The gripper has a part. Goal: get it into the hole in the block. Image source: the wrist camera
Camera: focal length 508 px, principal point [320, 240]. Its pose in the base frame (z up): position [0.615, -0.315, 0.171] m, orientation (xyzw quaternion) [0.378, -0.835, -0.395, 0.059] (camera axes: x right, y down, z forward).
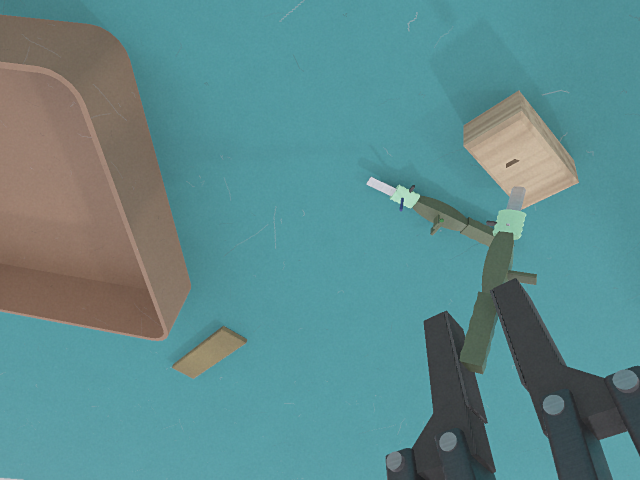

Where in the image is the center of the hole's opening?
[511, 162]
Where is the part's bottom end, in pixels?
[519, 187]
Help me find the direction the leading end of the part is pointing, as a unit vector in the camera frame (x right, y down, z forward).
[0.39, -0.75, 0.53]
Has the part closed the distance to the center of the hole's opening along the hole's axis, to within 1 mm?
No
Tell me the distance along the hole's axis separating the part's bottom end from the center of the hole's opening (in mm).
10.6 mm
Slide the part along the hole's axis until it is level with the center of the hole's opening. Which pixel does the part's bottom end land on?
[517, 169]
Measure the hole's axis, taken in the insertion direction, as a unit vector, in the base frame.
[0.00, 0.00, -1.00]
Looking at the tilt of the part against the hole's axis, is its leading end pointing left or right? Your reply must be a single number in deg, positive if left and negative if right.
-14
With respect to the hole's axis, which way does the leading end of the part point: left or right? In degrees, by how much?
Right, 14°
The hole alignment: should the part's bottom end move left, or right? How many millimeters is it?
Left, 1.6 mm
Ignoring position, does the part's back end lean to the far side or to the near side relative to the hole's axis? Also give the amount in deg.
Far side, 4°
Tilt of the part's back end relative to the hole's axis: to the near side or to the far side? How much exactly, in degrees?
Far side, 4°
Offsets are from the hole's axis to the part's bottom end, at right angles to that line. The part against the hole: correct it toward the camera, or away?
toward the camera
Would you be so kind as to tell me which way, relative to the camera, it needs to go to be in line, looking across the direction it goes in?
Toward the camera
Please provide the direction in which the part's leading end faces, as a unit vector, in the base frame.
[-0.05, -0.24, -0.97]
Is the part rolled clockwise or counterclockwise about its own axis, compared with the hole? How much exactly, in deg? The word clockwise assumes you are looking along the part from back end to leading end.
Clockwise, 31°
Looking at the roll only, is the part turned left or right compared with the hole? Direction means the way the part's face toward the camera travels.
Right
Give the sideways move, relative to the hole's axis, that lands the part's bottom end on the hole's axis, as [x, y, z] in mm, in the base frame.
[3.4, 0.0, 0.0]
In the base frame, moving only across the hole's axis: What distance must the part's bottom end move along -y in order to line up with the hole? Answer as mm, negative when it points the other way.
0.0
